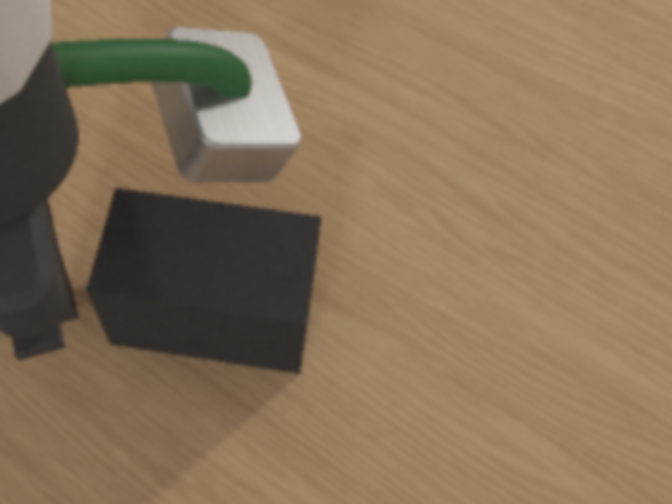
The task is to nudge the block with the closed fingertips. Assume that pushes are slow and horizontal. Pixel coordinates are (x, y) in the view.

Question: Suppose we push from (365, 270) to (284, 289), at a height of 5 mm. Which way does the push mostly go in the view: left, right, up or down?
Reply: left

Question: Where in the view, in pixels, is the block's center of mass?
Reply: (210, 283)

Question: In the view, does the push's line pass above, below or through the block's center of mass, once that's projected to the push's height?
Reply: Through it

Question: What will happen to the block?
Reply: It slides along with almost no turn.
